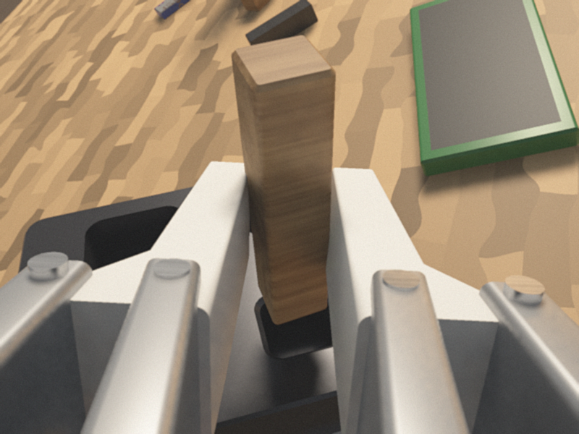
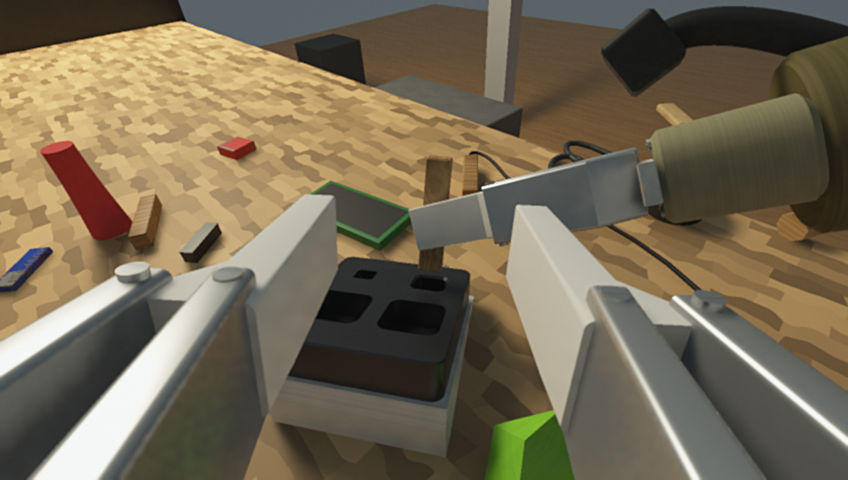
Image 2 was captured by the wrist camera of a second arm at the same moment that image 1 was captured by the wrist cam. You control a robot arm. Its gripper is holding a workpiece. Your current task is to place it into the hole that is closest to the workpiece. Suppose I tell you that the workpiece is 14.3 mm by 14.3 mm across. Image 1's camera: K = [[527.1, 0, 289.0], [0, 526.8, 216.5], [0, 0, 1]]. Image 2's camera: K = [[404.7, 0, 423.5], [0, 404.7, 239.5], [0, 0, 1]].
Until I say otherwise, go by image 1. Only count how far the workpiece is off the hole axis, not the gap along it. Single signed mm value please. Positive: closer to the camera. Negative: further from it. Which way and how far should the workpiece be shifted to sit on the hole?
-0.7
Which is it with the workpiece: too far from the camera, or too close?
Too close to the camera, 0.7 mm.
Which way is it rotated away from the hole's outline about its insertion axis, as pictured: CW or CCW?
CCW
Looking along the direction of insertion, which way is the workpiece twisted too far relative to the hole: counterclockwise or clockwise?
counterclockwise
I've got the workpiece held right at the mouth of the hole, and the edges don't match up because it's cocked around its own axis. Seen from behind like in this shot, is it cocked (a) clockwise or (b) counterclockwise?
b
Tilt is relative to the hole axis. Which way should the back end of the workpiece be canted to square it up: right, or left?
It should be canted left.
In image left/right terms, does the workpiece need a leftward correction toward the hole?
No
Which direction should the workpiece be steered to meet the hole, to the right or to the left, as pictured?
It should be steered to the right.
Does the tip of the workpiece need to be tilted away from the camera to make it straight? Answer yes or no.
no
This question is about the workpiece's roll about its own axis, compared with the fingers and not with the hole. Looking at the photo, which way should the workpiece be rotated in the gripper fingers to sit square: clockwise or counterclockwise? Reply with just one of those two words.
clockwise
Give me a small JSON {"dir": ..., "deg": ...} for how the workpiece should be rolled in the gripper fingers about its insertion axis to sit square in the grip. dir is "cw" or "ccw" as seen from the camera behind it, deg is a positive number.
{"dir": "cw", "deg": 22.6}
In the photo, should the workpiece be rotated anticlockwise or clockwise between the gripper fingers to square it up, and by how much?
It should be rotated 22.6° clockwise between the fingers.
